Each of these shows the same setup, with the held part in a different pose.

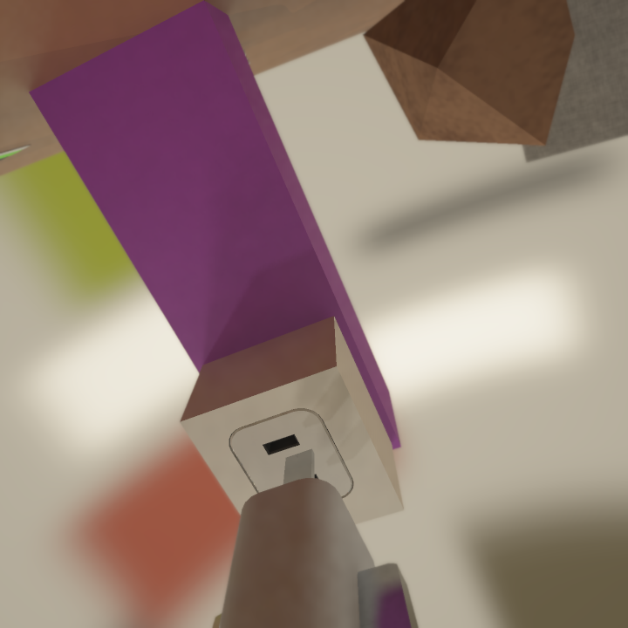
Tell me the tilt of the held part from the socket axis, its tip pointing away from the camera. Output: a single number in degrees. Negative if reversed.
3.2
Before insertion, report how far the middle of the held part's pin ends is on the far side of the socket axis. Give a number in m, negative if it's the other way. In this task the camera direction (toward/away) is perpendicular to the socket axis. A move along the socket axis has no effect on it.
-0.0014
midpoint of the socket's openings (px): x=292, y=464
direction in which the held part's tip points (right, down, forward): [0.02, -0.38, 0.93]

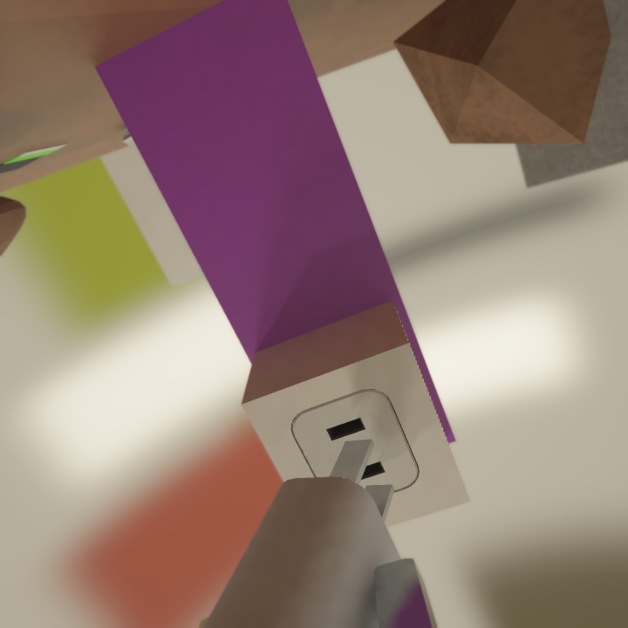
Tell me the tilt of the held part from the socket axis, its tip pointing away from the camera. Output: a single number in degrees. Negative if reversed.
-5.1
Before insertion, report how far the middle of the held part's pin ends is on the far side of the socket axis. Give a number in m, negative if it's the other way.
0.0005
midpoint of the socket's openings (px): x=356, y=451
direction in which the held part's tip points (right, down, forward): [0.36, -0.47, 0.80]

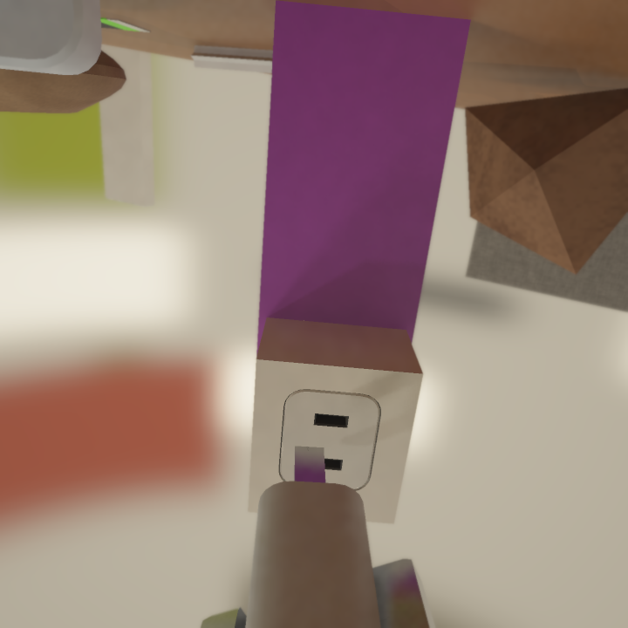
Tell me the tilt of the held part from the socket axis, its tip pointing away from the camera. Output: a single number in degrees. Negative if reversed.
-3.0
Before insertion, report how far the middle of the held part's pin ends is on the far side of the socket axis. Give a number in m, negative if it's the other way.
0.0000
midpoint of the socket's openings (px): x=328, y=442
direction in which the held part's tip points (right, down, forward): [-0.01, -0.43, 0.90]

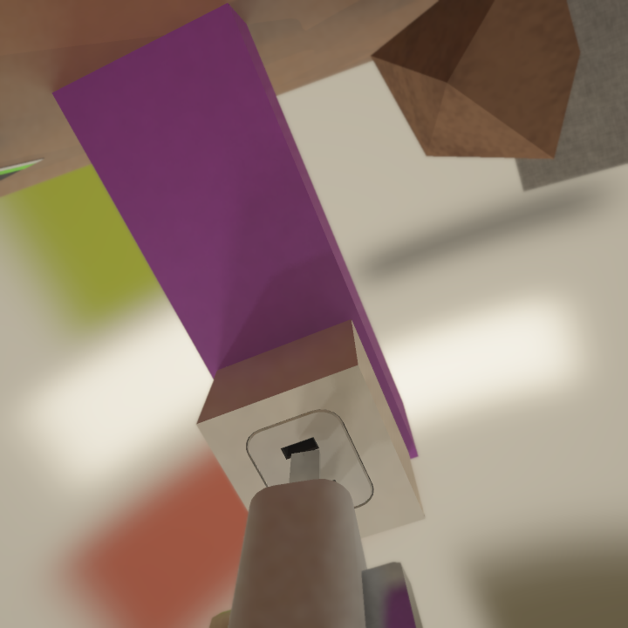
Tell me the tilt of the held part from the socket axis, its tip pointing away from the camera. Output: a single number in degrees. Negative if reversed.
0.0
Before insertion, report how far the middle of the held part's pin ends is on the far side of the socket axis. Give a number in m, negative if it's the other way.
0.0002
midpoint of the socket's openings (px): x=310, y=469
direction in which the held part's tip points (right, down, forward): [0.02, -0.38, 0.93]

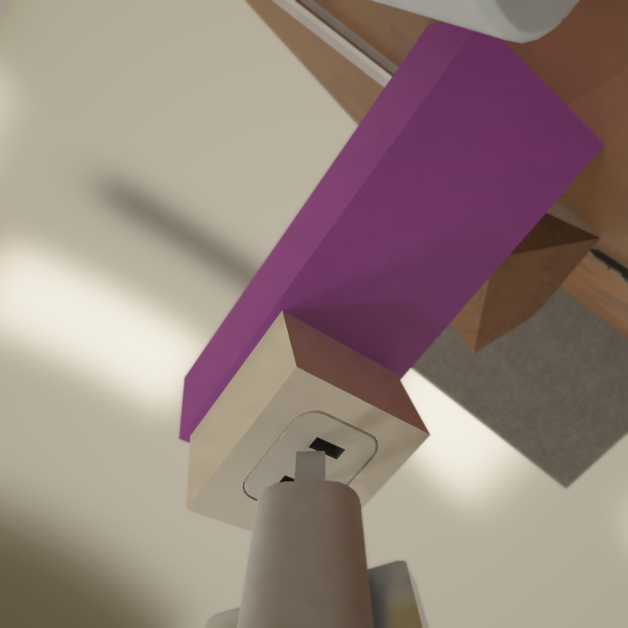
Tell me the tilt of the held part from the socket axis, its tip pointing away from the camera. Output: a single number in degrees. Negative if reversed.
7.8
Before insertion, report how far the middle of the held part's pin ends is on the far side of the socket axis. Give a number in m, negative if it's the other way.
0.0003
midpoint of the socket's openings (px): x=310, y=467
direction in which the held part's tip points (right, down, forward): [0.02, -0.38, 0.93]

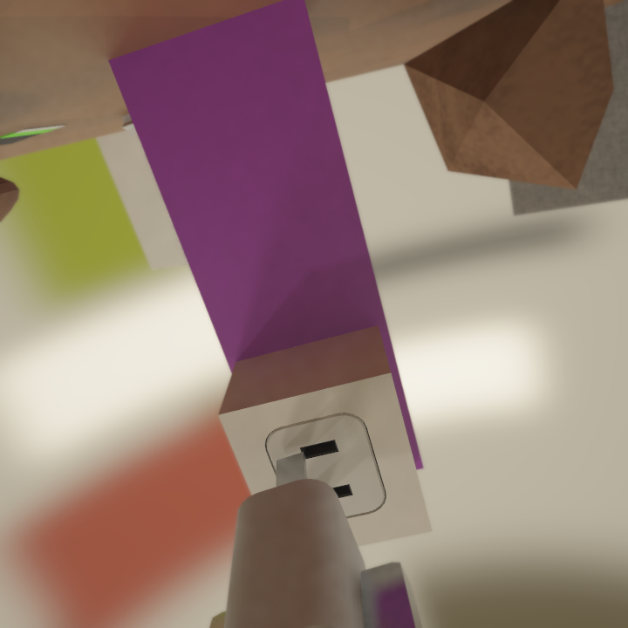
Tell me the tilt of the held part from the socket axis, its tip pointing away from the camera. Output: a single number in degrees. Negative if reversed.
1.4
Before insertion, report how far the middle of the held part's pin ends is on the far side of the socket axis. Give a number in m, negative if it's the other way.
0.0013
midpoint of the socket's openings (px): x=326, y=471
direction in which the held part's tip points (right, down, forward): [-0.05, -0.36, 0.93]

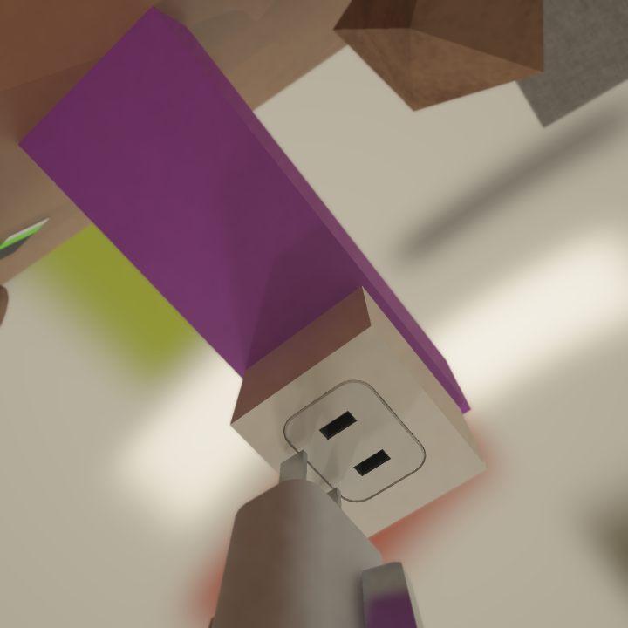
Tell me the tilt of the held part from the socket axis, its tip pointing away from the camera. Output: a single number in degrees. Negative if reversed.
0.0
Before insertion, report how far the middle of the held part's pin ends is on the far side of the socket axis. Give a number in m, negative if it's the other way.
0.0073
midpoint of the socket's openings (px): x=355, y=444
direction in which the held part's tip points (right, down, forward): [0.02, -0.38, 0.93]

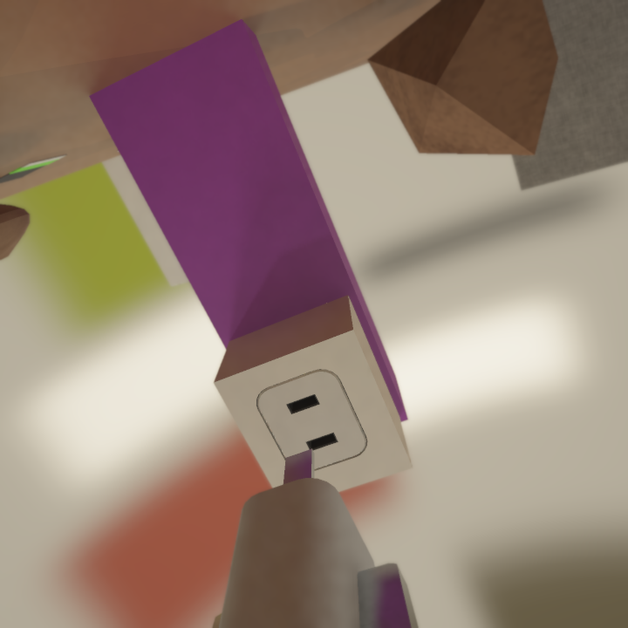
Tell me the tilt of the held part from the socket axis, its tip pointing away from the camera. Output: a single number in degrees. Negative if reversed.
0.0
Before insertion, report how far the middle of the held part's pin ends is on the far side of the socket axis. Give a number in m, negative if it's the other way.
0.0000
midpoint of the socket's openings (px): x=312, y=423
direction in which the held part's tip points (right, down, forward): [0.02, -0.38, 0.93]
